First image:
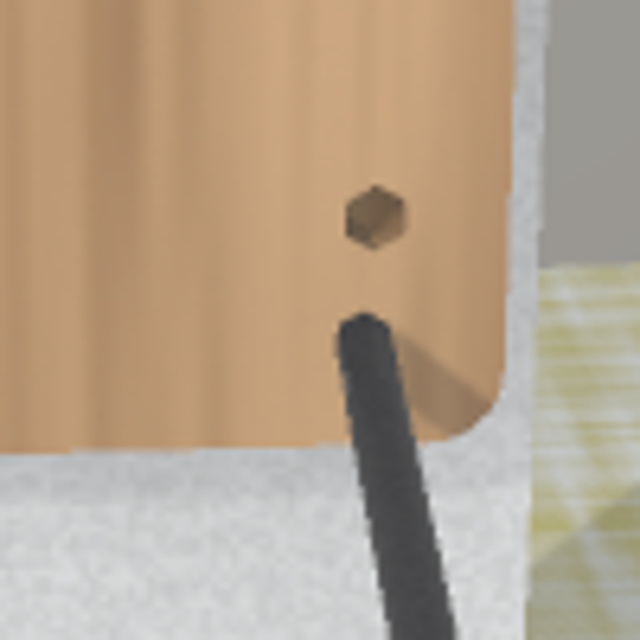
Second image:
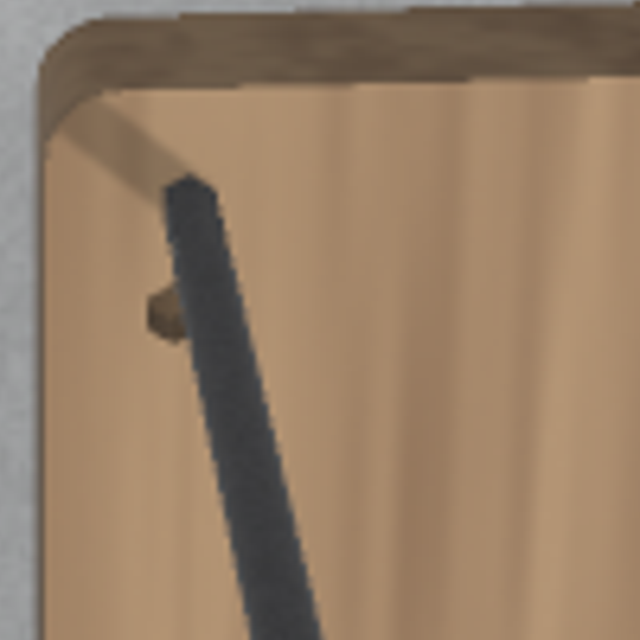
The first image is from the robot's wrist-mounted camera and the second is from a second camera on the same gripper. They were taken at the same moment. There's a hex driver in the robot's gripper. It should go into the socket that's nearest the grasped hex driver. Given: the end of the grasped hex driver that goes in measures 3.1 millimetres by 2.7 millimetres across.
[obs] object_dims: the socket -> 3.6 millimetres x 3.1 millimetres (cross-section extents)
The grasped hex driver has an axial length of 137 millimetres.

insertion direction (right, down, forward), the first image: [0.03, -0.46, 0.89]
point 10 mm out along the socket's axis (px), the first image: (391, 283)
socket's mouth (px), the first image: (375, 218)
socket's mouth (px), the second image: (175, 313)

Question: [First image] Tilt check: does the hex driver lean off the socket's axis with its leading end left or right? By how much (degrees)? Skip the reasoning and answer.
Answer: 0.5 degrees right
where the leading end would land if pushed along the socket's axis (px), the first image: (362, 336)
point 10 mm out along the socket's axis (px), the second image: (189, 385)
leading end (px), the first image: (362, 337)
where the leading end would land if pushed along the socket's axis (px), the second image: (188, 199)
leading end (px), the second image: (188, 200)
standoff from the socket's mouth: 0.2 mm

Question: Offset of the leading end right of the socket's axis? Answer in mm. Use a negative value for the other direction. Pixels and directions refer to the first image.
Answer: -2.1

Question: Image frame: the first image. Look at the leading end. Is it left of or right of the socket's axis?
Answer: left
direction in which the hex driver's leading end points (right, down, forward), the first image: [0.04, -0.46, 0.89]
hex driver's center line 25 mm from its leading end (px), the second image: (229, 384)

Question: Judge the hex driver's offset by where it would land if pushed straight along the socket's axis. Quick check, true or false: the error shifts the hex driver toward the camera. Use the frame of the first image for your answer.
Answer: False

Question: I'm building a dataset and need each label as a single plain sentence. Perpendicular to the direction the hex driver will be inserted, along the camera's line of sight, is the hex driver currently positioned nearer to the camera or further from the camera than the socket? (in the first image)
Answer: It is positioned further from the camera.
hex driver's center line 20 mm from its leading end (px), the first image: (391, 477)

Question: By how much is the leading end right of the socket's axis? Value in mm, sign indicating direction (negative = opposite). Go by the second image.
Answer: 1.8

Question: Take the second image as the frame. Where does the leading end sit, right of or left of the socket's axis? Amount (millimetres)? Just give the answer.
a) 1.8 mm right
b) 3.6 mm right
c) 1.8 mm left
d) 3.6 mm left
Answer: a
